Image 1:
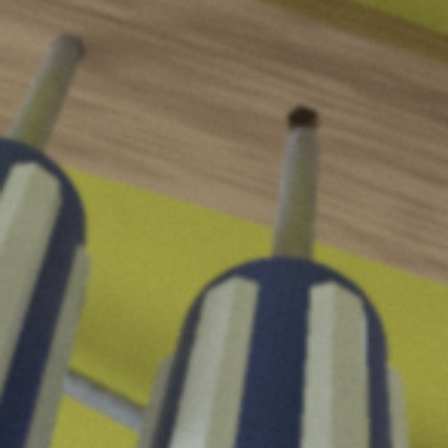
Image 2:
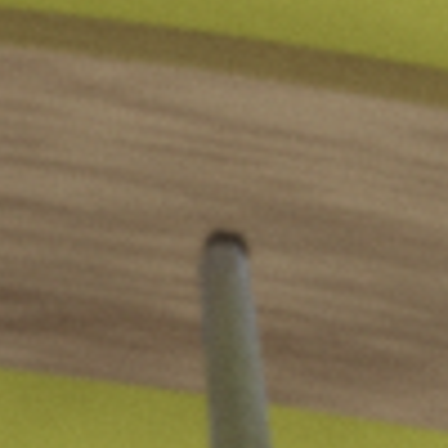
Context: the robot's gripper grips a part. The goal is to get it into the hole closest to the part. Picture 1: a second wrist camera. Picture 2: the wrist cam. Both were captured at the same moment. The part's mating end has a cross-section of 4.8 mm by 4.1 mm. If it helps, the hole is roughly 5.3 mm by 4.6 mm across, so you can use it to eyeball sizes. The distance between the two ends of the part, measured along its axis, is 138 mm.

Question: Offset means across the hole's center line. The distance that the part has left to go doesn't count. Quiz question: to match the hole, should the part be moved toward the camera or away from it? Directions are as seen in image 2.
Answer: Away from it

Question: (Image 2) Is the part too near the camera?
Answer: Yes

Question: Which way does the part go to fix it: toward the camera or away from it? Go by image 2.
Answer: Away from the camera, 0.8 mm.

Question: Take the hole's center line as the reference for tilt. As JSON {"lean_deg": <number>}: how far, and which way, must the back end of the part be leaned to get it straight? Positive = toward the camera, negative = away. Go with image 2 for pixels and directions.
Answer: {"lean_deg": 2}

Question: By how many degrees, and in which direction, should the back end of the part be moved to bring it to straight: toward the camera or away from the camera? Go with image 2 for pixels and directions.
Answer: 2°, toward the camera

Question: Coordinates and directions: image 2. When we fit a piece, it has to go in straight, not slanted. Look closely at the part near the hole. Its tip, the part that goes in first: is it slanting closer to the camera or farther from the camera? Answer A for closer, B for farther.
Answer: A

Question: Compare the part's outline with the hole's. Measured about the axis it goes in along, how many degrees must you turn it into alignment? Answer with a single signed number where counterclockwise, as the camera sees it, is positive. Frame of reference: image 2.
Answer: -9 degrees

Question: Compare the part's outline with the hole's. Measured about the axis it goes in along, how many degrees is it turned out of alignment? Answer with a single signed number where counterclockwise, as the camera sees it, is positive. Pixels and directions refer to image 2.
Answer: +9 degrees

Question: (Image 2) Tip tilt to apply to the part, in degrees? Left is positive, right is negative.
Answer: -4°

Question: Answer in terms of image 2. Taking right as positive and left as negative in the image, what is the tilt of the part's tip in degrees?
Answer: -4°
